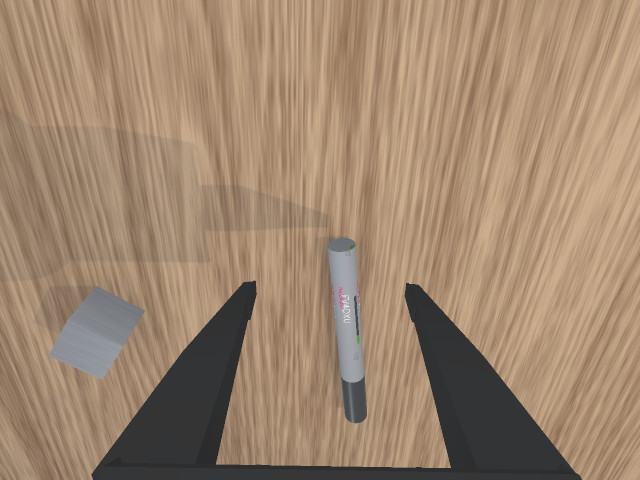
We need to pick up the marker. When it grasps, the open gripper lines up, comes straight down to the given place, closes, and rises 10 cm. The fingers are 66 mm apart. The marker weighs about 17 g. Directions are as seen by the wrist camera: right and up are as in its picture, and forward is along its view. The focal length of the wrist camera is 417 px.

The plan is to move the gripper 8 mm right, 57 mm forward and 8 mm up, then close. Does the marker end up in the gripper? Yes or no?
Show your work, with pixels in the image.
Open fingertips: (284, 262) and (398, 264)
Their height above the table: 8 mm
Way in: clear.
The fingers overlap it by 8 mm from their tips.
Width at the pads: 16 mm
Once gripped, the pads press on it about 10° from head-on.
Weight: about 17 g
Center of mass: (349, 340), 58 mm horizontally from the middle of where it's gripped
The pads can hold that.
Answer: Yes

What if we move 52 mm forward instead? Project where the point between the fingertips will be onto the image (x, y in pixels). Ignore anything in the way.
(328, 277)

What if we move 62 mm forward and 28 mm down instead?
(328, 324)

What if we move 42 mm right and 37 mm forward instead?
(407, 280)

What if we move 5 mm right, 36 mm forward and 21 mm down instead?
(338, 320)
